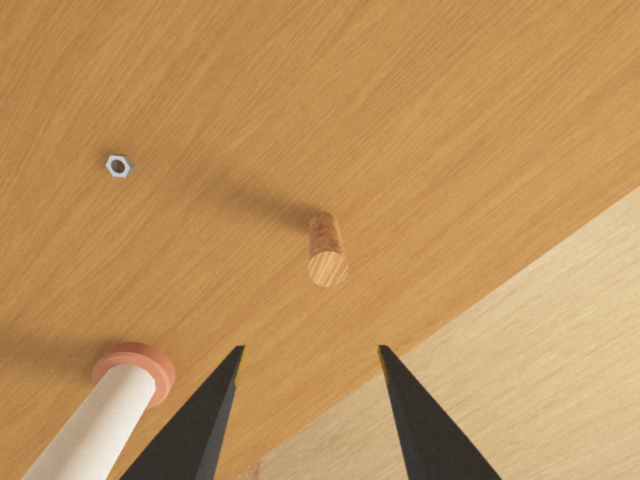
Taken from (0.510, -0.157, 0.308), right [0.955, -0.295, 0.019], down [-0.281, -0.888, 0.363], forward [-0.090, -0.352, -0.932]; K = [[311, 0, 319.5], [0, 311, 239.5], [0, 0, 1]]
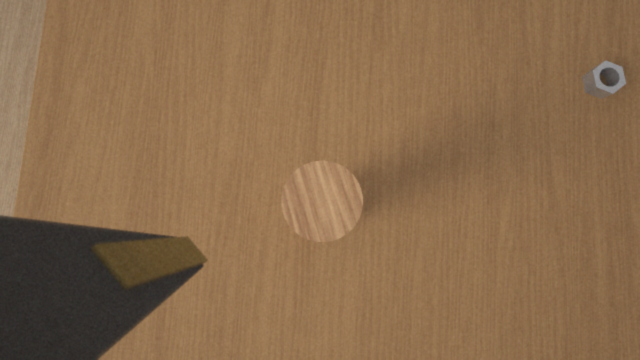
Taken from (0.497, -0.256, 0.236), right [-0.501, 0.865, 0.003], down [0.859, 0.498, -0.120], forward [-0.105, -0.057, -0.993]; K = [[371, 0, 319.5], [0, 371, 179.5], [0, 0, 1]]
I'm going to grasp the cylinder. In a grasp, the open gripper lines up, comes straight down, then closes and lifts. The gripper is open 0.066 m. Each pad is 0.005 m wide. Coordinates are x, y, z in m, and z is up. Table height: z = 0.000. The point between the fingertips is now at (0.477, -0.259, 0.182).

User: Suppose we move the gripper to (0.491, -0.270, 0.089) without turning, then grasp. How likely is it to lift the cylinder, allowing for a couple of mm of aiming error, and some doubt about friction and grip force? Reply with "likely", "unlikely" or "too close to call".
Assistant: too close to call

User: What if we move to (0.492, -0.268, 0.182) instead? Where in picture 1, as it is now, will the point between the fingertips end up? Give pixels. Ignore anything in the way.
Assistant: (345, 355)

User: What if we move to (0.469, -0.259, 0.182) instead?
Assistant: (297, 353)
